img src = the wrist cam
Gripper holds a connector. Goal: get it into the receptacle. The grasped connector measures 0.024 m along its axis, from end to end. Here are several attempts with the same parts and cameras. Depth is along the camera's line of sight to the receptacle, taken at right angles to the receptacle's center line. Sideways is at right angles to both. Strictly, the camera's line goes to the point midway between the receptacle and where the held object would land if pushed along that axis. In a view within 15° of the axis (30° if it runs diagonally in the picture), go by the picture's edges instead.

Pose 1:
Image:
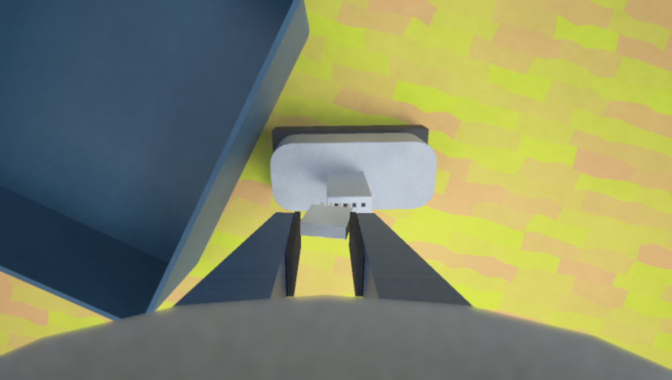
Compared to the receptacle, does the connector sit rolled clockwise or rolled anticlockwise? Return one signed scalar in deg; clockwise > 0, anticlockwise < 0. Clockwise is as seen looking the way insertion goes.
+2
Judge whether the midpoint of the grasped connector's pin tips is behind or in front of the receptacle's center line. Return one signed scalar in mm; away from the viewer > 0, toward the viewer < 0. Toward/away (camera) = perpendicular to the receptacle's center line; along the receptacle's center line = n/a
-3
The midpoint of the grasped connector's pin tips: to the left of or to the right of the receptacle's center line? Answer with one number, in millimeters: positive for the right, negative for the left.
-5
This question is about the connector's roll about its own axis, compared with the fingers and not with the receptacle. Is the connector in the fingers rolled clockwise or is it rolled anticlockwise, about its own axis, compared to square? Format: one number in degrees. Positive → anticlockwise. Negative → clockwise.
0
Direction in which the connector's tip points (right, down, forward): [0.17, -0.31, 0.93]

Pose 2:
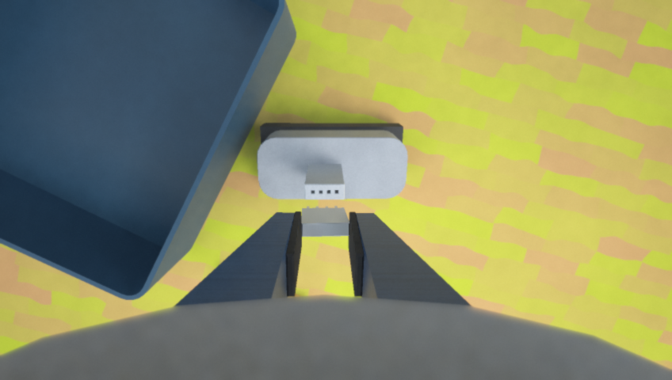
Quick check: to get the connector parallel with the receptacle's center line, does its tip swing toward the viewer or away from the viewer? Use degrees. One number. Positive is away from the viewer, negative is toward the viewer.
-4
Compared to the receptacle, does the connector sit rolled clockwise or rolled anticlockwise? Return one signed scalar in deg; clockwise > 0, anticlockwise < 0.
+1
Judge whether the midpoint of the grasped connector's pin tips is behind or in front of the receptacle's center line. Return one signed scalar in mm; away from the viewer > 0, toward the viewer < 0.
-2
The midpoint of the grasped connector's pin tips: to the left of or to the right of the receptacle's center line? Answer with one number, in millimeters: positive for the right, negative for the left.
-1
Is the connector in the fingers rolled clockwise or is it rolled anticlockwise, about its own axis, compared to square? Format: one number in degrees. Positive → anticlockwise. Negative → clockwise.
0
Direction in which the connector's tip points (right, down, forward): [-0.09, -0.24, 0.97]

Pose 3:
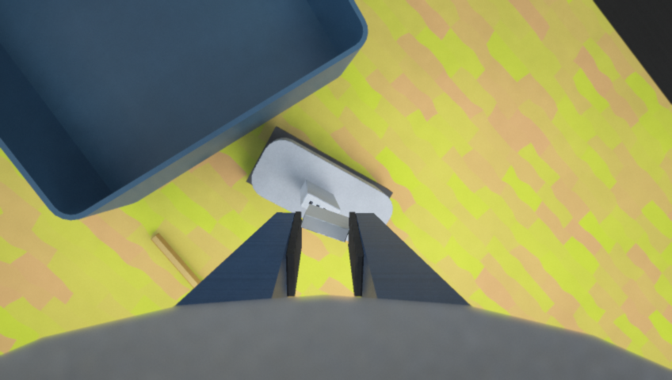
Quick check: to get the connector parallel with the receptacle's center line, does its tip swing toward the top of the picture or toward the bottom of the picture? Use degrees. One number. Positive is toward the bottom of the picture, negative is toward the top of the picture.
-2
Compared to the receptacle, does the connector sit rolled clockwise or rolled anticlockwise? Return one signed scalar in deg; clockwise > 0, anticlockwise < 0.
-11
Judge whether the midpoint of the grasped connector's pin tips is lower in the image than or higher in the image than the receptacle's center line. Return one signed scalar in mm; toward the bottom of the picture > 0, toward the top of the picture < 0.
-5
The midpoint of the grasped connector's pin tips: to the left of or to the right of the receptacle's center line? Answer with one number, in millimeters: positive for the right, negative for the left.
+1
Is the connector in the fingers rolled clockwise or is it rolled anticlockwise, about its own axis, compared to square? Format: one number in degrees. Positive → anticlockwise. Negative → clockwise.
-18
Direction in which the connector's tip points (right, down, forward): [0.03, -0.16, 0.99]

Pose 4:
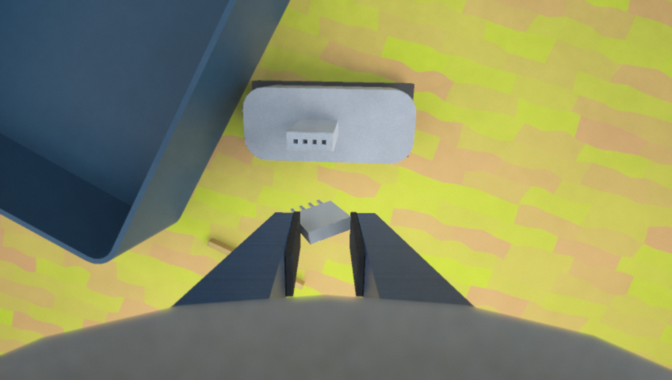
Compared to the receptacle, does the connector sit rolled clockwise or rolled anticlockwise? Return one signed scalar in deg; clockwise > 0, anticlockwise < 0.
-11
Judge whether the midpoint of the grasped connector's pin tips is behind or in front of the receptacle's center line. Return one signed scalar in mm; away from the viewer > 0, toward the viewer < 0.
+21
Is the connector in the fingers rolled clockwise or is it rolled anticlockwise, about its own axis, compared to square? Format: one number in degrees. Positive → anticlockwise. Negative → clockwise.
+11
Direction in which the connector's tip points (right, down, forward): [-0.41, -0.29, 0.86]

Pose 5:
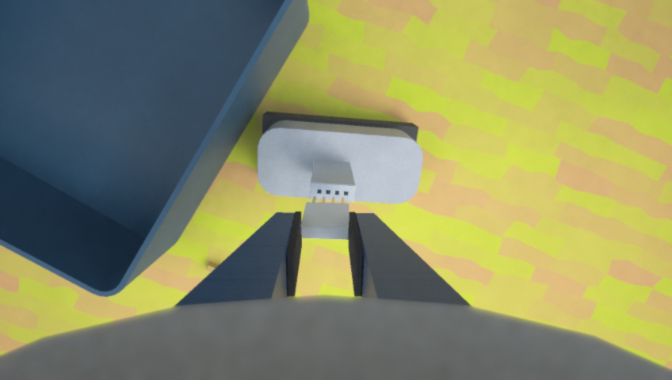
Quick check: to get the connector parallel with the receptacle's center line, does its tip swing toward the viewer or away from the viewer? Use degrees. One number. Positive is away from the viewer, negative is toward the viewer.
+7
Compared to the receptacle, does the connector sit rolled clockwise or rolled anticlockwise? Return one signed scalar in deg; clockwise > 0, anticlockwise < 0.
-4
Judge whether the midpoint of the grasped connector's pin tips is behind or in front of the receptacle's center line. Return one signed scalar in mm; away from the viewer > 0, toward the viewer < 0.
0
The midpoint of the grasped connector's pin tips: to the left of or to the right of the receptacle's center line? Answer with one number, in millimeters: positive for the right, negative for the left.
-2
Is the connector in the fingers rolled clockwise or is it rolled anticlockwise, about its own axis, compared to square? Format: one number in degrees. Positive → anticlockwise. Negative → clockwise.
0
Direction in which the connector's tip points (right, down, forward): [0.04, -0.43, 0.90]

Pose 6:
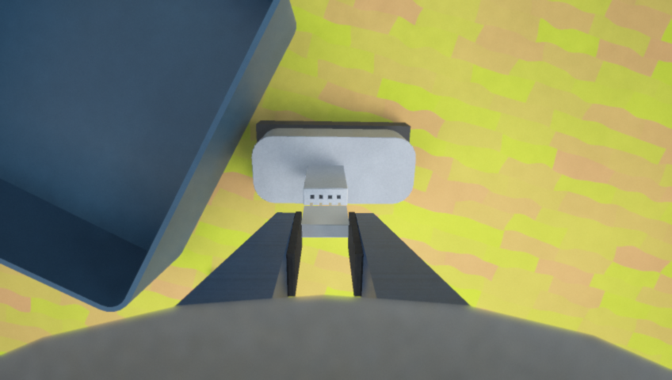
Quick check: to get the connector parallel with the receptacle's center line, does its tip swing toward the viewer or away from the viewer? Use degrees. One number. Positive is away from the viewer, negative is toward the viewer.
0
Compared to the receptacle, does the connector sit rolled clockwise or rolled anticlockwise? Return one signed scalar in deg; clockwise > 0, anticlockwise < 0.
0
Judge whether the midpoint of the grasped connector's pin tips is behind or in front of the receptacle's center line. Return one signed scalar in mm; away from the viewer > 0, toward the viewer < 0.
0
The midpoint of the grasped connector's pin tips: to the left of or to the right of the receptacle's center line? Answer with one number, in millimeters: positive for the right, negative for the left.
0
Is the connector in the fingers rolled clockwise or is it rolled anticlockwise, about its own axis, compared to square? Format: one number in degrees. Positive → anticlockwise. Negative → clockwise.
0
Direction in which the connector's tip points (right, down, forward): [-0.02, -0.32, 0.95]

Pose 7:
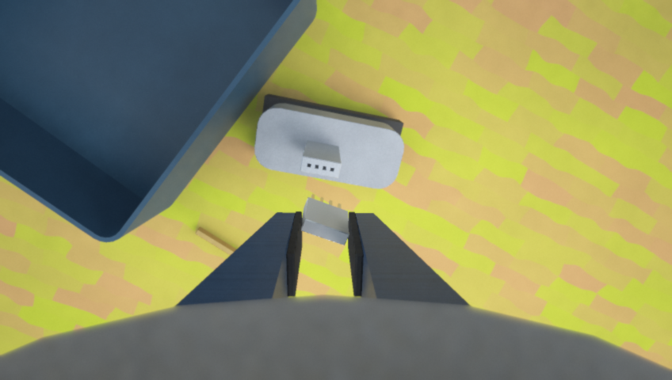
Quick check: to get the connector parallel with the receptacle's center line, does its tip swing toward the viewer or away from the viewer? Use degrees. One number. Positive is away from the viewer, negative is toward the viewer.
+4
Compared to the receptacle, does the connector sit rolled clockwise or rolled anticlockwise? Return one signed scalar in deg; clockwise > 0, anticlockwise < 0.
+11
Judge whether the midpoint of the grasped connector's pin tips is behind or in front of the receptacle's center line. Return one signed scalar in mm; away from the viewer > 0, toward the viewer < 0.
+4
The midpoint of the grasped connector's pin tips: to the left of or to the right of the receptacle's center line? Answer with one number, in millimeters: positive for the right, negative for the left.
+3
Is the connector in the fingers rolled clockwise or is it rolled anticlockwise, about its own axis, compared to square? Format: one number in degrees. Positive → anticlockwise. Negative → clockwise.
-21
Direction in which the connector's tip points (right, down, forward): [-0.01, -0.40, 0.92]

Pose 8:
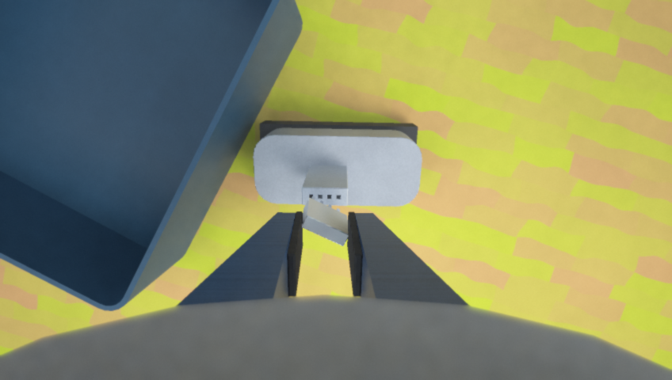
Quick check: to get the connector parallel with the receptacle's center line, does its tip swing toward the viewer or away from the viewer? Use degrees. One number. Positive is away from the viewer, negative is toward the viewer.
+1
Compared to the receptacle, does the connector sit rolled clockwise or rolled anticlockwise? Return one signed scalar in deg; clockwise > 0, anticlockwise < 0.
+26
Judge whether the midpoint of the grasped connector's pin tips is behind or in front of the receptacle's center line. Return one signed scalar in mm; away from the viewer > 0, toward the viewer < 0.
+2
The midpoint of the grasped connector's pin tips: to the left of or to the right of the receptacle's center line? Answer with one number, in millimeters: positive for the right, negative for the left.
+1
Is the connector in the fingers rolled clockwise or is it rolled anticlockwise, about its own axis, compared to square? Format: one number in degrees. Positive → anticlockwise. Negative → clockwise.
-26
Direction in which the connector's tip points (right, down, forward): [-0.02, -0.32, 0.95]
